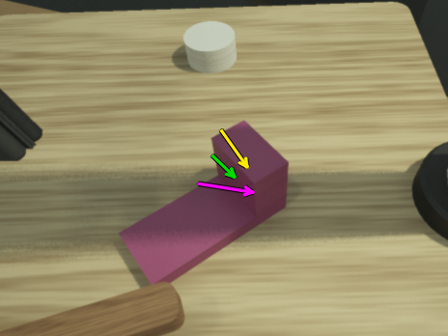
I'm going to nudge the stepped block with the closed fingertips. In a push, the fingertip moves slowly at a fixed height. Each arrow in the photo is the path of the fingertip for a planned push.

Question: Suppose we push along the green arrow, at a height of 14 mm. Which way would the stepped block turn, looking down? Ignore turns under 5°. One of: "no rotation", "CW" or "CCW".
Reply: CW
